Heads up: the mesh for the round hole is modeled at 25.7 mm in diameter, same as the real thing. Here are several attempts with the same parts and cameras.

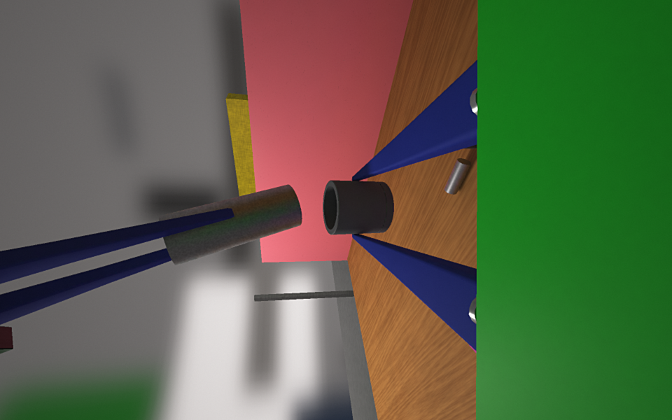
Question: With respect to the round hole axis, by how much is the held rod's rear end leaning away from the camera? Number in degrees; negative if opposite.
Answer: -8

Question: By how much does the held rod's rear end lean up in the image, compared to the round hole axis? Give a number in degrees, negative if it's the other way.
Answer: -15

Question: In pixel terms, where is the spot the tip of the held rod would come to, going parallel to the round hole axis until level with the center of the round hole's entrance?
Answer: (331, 205)

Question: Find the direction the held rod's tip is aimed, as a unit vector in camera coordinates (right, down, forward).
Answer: [0.86, -0.28, 0.43]

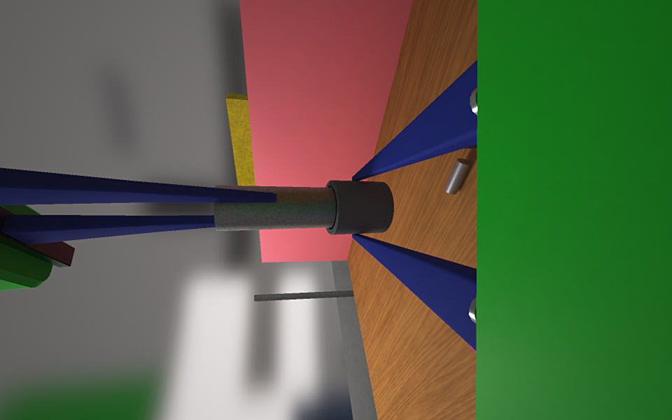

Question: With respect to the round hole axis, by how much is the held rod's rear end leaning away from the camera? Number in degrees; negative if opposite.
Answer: 0

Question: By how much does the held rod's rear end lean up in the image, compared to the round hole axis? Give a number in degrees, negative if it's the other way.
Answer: 0

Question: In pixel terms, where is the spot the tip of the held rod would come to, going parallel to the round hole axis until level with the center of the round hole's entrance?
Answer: (329, 207)

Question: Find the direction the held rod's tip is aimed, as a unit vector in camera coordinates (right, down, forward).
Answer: [0.94, -0.01, 0.33]

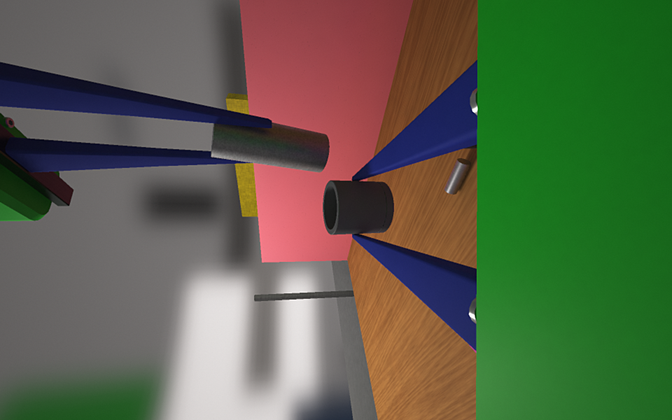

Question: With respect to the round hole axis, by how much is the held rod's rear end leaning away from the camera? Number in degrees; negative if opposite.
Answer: -8

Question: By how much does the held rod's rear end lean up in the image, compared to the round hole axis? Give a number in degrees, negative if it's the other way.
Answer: 5

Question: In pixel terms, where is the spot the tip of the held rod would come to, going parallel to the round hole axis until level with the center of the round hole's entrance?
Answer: (324, 153)

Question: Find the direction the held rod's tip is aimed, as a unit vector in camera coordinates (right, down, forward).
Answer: [0.88, 0.07, 0.46]

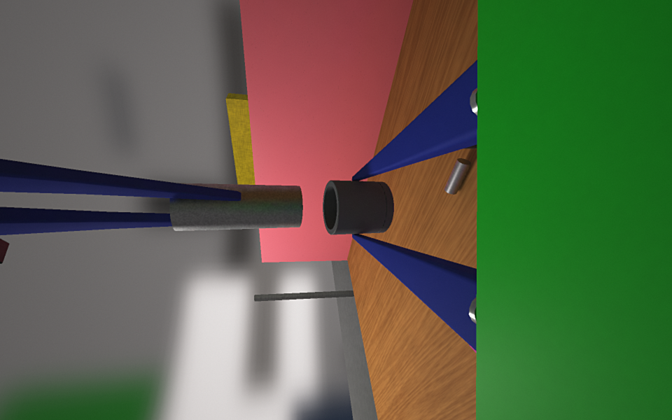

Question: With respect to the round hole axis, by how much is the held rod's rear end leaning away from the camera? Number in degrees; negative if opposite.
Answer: 0

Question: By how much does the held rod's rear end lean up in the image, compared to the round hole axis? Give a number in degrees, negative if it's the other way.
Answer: 0

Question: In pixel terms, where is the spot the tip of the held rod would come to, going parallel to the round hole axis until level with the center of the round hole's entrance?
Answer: (329, 206)

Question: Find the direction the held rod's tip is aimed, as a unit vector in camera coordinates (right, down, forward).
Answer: [0.94, -0.01, 0.33]

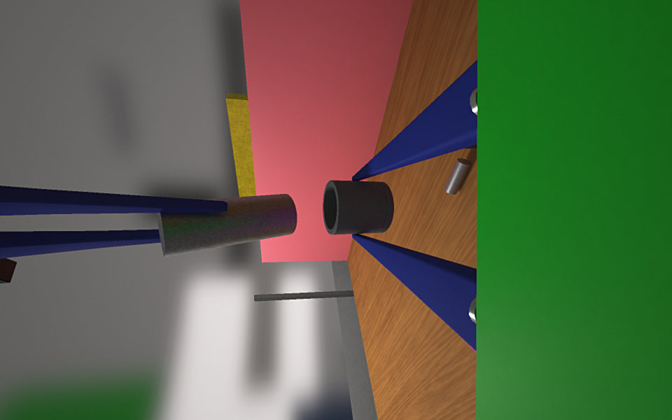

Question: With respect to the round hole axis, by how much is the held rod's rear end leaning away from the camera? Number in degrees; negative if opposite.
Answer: -18

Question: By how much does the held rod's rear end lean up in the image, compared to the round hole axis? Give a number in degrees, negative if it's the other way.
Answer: -6

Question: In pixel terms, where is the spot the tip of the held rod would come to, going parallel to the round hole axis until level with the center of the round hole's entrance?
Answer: (327, 213)

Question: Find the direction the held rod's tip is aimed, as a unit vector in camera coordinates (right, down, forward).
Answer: [0.79, -0.11, 0.61]

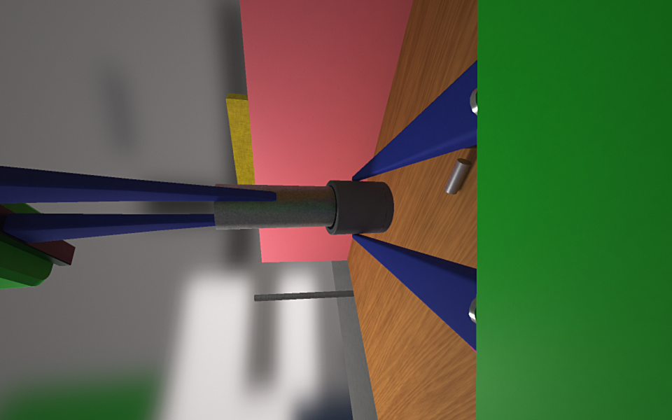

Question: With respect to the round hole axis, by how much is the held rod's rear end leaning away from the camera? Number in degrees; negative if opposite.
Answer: 0

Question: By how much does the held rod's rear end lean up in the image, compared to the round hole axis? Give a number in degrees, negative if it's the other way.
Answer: 0

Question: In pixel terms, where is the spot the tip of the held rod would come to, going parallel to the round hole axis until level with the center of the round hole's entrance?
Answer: (329, 206)

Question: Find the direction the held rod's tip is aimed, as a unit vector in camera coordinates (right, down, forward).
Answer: [0.94, -0.01, 0.33]

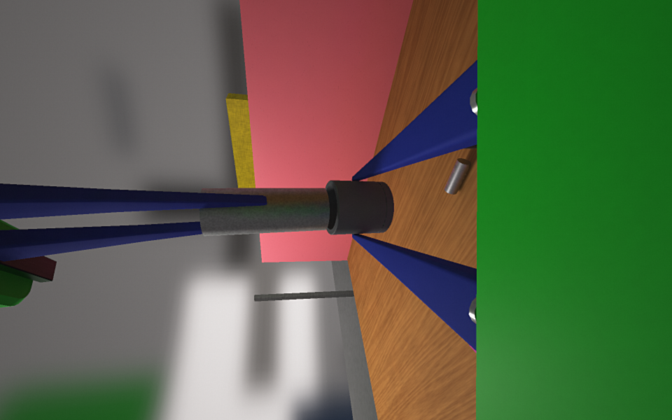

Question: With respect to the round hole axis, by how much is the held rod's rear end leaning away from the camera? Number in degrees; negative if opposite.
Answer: 2

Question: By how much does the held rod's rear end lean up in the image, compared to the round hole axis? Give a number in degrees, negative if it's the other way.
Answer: -1

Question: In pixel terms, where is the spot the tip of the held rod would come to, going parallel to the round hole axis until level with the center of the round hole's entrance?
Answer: (333, 209)

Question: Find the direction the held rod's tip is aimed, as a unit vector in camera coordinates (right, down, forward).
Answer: [0.95, -0.03, 0.30]

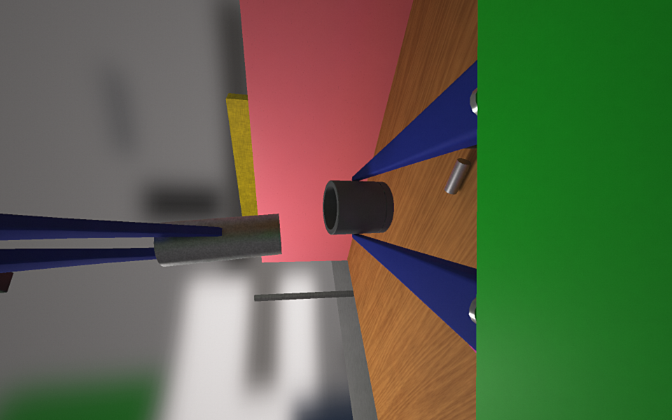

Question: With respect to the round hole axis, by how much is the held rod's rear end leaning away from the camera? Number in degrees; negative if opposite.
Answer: 7

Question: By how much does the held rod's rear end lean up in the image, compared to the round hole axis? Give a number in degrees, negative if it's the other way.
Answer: -3

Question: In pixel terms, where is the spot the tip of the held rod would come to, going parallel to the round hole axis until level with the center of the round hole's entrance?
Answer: (326, 232)

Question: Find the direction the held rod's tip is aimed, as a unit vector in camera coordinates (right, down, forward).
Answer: [0.97, -0.08, 0.21]
